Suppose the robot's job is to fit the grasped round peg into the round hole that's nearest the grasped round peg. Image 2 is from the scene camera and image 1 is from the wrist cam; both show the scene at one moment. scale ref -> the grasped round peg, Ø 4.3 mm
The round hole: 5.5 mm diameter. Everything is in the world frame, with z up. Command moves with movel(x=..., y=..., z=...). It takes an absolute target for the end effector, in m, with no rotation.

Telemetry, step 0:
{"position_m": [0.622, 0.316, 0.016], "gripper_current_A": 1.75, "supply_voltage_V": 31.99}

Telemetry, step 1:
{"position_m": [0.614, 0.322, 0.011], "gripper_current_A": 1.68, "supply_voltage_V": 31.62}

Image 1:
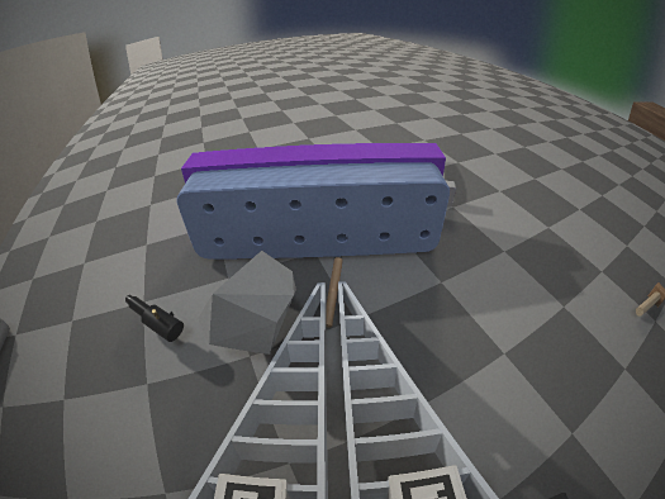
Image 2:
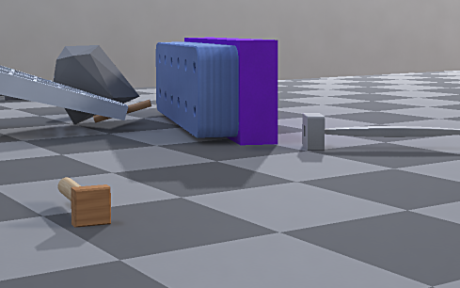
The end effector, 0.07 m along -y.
movel(x=0.614, y=0.252, z=0.011)
